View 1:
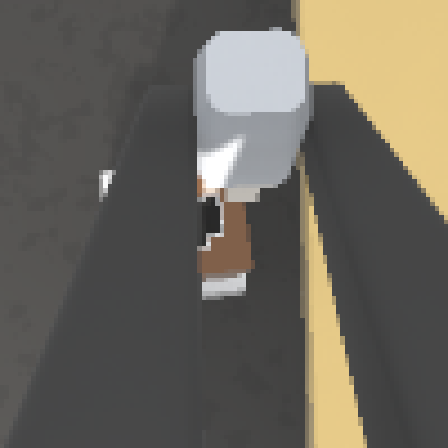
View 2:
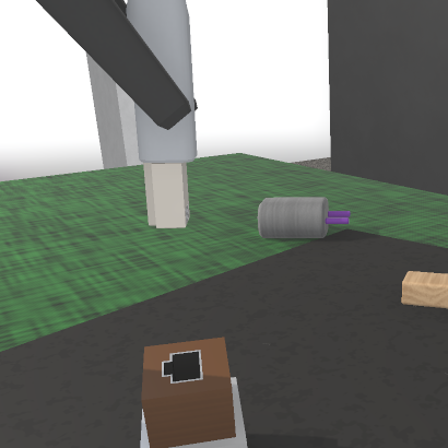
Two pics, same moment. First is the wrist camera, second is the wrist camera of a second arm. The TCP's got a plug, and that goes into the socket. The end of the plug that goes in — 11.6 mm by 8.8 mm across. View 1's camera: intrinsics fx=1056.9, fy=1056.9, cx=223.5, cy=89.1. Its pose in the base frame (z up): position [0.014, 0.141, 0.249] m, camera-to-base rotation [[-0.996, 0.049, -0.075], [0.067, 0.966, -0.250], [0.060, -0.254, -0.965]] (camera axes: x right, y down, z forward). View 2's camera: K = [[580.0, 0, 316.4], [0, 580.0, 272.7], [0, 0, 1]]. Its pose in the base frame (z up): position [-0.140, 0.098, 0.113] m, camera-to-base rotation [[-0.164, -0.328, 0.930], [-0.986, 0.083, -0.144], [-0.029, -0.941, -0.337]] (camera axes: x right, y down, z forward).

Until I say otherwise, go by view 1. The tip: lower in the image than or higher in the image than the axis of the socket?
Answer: Higher

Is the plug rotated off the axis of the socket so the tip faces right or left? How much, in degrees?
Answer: Right, 11.2 degrees

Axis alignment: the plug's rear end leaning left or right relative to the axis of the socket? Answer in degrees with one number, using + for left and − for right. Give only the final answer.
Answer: 11.2

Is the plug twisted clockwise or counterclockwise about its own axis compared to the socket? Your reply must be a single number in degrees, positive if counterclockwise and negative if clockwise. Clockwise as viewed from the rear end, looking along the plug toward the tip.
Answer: -5.6

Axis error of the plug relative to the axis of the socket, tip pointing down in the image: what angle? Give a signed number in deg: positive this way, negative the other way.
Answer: 1.0
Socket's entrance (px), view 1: x=189, y=218
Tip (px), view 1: x=239, y=169
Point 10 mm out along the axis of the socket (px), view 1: x=199, y=210
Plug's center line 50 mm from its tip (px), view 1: x=254, y=76
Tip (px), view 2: x=173, y=223
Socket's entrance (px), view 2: x=186, y=366
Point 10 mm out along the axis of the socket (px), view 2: x=182, y=336
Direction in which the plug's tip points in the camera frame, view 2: [0.00, 0.95, 0.30]
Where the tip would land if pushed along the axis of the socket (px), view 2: x=191, y=366
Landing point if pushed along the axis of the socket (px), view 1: x=191, y=211

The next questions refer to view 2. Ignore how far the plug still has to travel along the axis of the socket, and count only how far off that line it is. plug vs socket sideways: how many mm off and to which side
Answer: 1.4 mm, right

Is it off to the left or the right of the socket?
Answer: right
